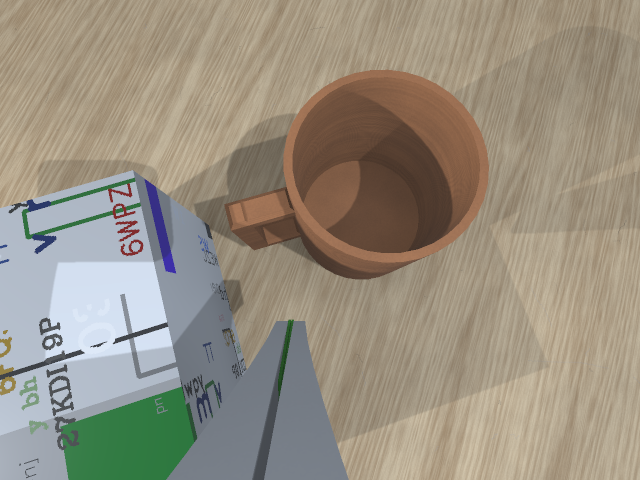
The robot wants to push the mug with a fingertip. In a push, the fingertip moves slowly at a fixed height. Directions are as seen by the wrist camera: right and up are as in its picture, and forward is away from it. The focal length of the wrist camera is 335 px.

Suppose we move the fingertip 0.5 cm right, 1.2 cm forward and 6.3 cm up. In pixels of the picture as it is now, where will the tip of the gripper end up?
(305, 173)

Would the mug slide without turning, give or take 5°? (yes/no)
no
